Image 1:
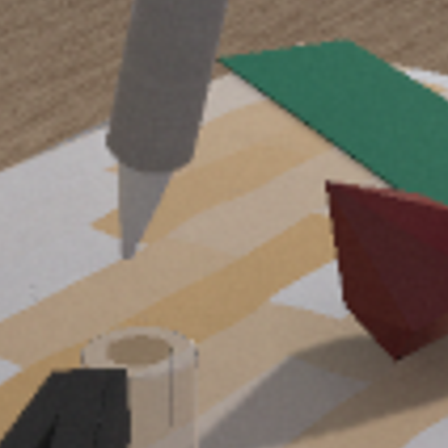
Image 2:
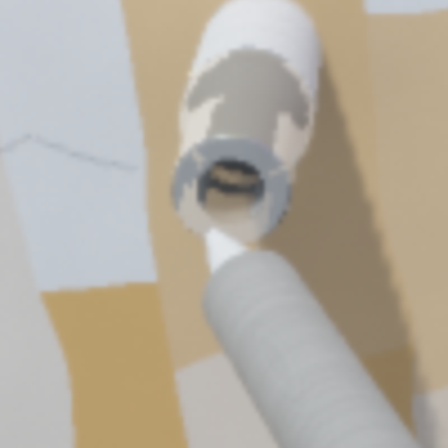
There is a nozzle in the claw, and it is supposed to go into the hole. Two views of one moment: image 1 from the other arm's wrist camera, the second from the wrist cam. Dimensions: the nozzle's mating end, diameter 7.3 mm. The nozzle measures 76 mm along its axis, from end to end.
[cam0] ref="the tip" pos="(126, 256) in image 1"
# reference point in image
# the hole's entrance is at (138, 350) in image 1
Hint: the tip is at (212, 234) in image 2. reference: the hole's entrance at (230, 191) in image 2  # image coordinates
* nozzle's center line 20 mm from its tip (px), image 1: (155, 118)
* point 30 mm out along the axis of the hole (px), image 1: (135, 111)
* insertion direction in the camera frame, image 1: [-0.01, 0.98, 0.19]
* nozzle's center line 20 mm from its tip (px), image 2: (261, 311)
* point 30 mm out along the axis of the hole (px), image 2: (208, 294)
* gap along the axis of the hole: 12 mm
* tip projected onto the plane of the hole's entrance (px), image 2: (220, 197)
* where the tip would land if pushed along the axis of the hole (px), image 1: (128, 349)

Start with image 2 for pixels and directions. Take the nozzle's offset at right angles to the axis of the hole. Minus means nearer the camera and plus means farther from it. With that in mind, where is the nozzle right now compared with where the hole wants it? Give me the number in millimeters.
+1 mm

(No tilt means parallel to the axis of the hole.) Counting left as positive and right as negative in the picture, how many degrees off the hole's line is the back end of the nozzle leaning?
-19°

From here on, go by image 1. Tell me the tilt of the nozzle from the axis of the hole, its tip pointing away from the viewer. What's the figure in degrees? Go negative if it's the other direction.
16
